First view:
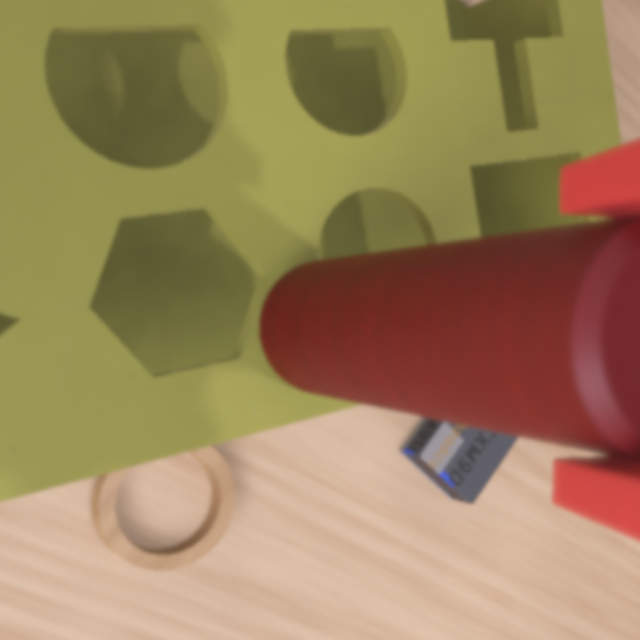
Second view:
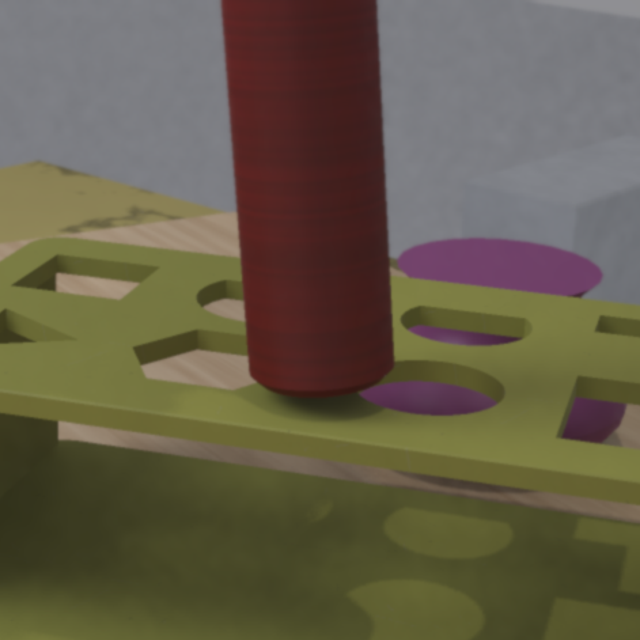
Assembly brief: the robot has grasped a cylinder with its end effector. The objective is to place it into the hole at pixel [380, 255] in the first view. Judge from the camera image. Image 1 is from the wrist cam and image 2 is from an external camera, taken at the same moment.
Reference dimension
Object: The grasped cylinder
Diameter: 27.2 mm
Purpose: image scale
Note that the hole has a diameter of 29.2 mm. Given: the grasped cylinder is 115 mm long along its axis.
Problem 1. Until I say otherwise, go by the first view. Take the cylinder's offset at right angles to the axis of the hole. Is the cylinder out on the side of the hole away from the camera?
No
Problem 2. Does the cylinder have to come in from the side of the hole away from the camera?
No
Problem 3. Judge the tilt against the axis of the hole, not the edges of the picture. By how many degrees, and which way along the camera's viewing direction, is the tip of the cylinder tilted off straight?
6° away from the camera
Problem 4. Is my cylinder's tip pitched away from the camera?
Yes.
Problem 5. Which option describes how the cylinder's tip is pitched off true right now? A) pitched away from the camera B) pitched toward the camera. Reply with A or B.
A
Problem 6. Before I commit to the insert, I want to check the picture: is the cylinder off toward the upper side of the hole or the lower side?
It's off toward the lower side in the picture.
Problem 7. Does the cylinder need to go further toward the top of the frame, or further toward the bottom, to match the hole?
Further toward the top
